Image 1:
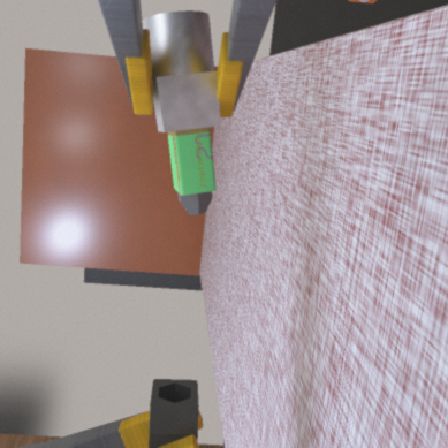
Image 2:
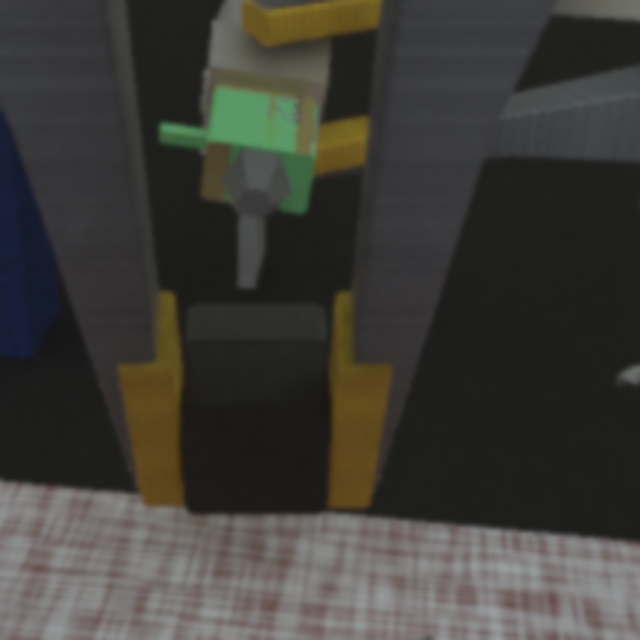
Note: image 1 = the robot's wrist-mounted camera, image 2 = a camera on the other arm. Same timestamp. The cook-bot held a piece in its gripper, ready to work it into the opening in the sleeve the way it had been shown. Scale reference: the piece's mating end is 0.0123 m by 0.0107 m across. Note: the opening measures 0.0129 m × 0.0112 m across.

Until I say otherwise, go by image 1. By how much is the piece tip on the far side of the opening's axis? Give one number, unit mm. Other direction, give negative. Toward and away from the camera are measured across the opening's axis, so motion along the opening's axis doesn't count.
0.5
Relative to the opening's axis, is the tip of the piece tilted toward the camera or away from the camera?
Away
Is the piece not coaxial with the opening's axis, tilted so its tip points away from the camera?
Yes
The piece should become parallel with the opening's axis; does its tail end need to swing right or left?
Right
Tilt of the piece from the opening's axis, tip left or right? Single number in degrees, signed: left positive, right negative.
-8
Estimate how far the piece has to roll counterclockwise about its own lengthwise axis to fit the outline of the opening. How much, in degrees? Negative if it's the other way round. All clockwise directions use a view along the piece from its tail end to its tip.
-8
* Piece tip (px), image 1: (197, 213)
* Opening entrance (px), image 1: (174, 392)
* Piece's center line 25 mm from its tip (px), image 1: (188, 139)
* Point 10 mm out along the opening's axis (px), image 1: (175, 364)
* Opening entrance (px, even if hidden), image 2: (256, 359)
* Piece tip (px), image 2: (255, 203)
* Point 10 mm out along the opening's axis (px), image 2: (256, 323)
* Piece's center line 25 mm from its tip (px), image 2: (261, 129)
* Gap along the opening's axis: 62.7 mm
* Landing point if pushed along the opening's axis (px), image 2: (253, 394)
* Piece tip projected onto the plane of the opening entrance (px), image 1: (190, 392)
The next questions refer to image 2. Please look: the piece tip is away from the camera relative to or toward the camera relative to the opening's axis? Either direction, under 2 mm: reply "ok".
Away
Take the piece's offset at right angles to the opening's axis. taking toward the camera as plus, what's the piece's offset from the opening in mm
-5.4 mm
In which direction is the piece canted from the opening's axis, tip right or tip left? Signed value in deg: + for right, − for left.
-2
